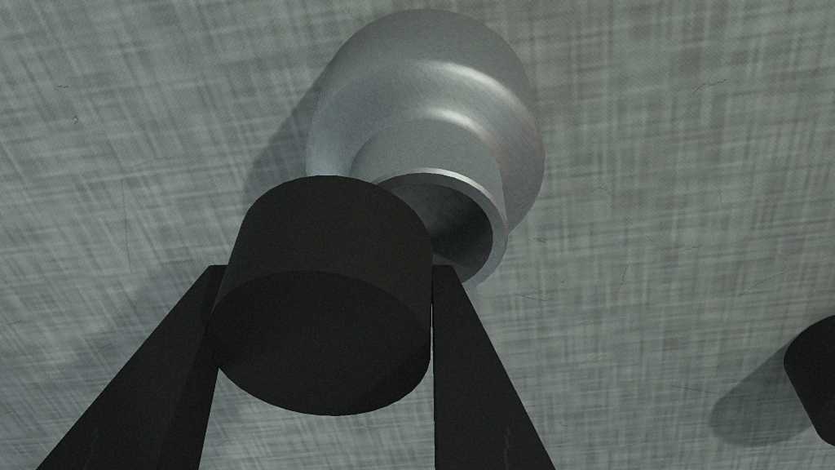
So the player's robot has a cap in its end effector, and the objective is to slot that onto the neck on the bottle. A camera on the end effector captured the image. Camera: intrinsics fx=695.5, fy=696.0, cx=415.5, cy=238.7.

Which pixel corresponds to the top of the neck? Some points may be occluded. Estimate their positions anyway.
(423, 241)
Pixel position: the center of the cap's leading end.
(336, 252)
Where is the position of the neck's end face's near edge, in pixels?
(433, 173)
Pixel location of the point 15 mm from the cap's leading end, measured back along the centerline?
(323, 326)
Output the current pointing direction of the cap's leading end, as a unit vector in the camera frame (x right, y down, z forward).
[0.03, -0.66, 0.75]
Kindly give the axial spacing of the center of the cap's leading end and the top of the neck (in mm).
1 mm
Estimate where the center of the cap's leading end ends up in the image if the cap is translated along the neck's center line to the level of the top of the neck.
(337, 248)
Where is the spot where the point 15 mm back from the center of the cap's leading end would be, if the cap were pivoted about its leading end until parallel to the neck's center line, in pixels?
(324, 323)
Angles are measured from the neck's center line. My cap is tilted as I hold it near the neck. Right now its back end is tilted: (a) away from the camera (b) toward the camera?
a
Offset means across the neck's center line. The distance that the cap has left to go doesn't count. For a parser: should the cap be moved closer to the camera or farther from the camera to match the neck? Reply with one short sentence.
It should be moved closer to the camera.
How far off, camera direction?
3 mm too far from the camera.
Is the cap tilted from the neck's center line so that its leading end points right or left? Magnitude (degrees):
0 degrees
